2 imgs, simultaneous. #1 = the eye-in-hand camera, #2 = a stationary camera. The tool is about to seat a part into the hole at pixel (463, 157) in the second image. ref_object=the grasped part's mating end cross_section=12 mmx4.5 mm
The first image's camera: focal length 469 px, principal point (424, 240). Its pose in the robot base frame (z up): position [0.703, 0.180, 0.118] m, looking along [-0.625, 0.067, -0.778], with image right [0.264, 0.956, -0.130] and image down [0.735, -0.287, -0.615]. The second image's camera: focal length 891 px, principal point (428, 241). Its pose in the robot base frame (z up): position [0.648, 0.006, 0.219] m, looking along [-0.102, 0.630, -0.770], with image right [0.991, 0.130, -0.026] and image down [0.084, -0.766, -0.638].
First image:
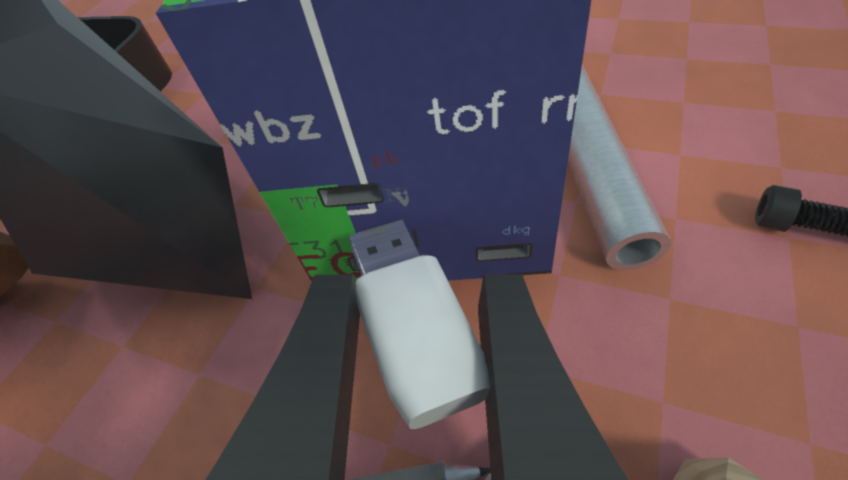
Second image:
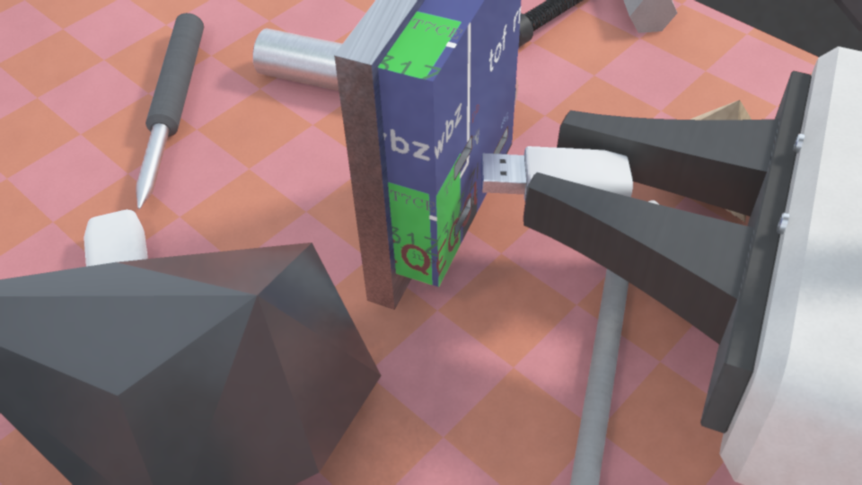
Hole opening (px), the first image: (350, 195)
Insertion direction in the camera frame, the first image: [0.00, -0.78, 0.62]
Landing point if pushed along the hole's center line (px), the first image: (377, 219)
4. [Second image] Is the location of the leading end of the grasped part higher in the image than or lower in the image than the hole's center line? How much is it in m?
Lower, 0.003 m
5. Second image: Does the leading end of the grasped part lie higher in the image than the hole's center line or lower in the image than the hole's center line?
Lower
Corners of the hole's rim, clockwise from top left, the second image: (471, 136), (471, 149), (454, 179), (454, 166)
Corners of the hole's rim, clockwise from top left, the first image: (319, 190), (377, 184), (381, 200), (325, 205)
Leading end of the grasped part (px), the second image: (481, 172)
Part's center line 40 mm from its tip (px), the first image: (450, 407)
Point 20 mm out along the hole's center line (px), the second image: (534, 177)
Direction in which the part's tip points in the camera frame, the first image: [-0.37, -0.74, 0.56]
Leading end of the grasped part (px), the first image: (376, 232)
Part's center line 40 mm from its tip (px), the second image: (625, 180)
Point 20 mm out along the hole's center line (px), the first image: (340, 275)
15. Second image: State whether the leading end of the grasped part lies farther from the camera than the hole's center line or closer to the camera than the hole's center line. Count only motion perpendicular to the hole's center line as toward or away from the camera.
Farther
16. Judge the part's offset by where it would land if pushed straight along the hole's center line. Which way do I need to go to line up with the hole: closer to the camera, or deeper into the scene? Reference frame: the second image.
Closer to the camera.
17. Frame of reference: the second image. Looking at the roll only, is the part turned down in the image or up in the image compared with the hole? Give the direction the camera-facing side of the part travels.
Up
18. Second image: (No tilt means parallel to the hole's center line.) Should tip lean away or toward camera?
away
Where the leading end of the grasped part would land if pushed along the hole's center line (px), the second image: (468, 168)
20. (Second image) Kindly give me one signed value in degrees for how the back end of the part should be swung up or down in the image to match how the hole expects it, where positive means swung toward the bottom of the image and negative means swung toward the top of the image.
+13°
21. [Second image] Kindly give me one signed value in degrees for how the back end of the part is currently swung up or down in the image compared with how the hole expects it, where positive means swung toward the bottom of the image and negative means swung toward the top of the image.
-13°
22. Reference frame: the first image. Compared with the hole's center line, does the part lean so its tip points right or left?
Left
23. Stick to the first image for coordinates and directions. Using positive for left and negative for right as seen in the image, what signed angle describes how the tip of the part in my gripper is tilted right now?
21°
